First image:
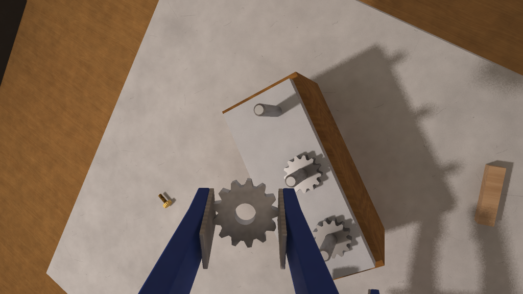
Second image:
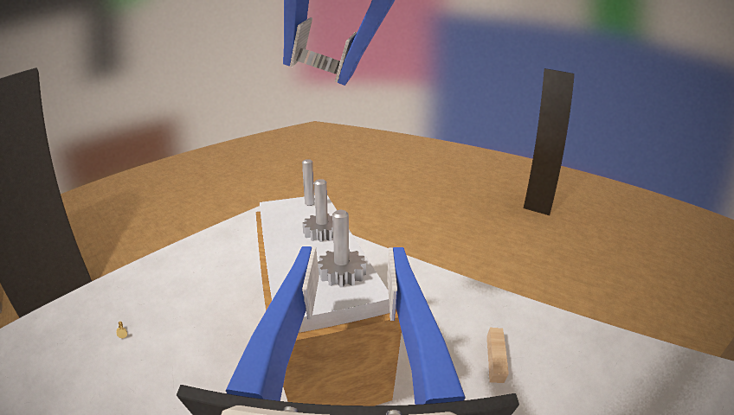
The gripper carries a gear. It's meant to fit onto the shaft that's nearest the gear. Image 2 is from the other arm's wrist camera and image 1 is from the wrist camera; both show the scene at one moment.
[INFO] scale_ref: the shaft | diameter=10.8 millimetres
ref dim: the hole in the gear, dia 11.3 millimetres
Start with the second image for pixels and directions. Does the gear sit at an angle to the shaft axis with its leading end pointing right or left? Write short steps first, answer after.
Leading end at (317, 67)
10 mm back along its center line: (322, 55)
If it were straight, that would be at (317, 54)
The difference has a component of 4.6 px right
At about 1.31 px/mm, that's 4.6 / 1.31 = 3.5 mm
Its back end leans asin(3.5 / 10) = 20° that way, so its leading end points left
Answer: left
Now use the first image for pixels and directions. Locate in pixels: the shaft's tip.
(290, 181)
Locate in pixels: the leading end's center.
(246, 209)
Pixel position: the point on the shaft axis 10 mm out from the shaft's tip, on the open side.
(287, 183)
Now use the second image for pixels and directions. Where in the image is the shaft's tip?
(320, 180)
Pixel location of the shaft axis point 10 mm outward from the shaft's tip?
(319, 169)
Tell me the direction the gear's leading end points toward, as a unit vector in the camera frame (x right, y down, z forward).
[-0.37, 0.86, 0.37]
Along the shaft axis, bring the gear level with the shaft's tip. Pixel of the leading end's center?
(320, 180)
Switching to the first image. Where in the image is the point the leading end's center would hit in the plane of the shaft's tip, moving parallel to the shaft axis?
(290, 181)
